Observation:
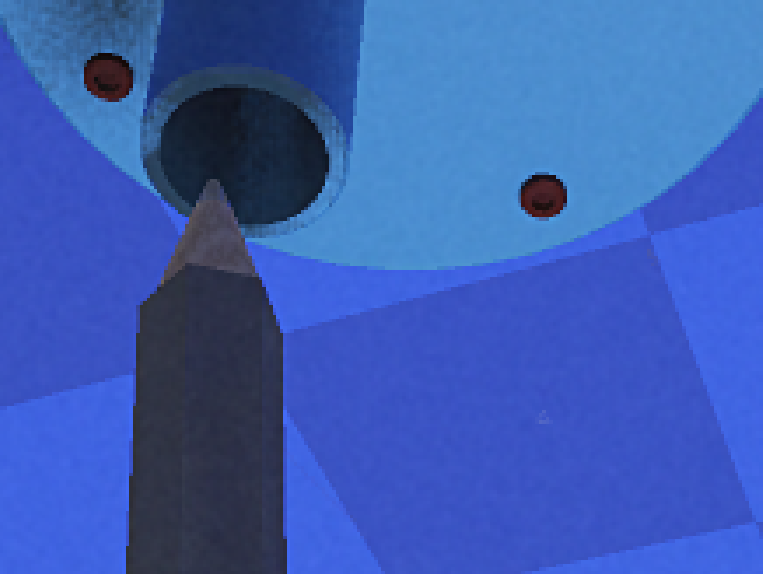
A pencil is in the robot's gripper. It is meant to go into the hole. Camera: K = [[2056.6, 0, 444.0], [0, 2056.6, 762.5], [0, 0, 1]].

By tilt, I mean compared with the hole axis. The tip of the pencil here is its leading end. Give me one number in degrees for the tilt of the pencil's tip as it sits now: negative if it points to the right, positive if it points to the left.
+5°

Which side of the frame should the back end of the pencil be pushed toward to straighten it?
Left

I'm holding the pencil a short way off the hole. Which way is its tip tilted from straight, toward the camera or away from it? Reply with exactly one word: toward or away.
away

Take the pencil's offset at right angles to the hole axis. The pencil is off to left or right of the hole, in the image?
Left

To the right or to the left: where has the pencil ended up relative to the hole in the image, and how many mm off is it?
To the left, 1.9 mm

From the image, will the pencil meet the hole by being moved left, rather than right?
No

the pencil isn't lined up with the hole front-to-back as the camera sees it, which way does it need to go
forward, toward the camera

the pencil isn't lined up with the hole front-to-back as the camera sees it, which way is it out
back, away from the camera
